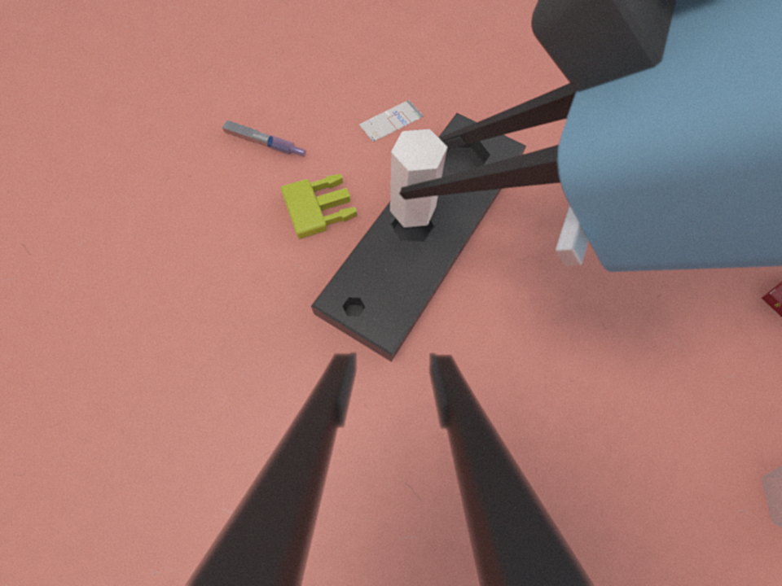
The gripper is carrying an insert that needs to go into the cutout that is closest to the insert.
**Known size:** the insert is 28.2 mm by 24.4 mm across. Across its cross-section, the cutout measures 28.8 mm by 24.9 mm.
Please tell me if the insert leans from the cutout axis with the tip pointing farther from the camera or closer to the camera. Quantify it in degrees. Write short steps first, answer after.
Tip at [413, 208]
50 mm back along its center line: [418, 154]
If it were straight, that would be at [420, 153]
The difference has a component of 1.8 px closer to the camera
At about 1.56 px/mm, that's 1.8 / 1.56 = 1.2 mm
Its rear end leans asin(1.2 / 50) = 1° that way, so its tip points farther from the camera
So: farther, 1°
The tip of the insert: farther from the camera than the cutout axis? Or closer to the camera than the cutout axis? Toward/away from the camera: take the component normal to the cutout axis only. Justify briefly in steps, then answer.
Tip at [413, 208], cutout at [412, 223]
Gap along the axis ≈ 23.1 mm
Pushed straight in, it lands at [410, 228]
Its miss has a component of 5.2 px closer to the camera
Scale that way ≈ 1.29 px/mm
Offset = 5.2 / 1.29 = 4.0 mm
So: closer
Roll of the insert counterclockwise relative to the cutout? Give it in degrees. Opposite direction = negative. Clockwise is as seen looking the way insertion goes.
+9
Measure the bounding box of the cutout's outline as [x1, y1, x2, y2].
[392, 207, 432, 240]
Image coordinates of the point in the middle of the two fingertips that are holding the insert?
[413, 171]
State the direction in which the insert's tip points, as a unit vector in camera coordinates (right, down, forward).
[-0.01, 0.37, 0.93]
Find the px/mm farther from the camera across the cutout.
1.3
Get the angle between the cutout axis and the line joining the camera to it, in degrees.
32°
